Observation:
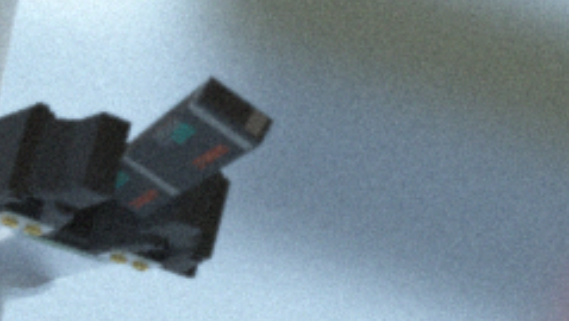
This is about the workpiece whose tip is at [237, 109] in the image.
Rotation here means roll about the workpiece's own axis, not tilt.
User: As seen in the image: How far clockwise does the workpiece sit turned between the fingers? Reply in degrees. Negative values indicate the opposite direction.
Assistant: +16
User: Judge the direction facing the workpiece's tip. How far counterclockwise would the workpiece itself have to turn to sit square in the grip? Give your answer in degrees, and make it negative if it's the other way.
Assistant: +16
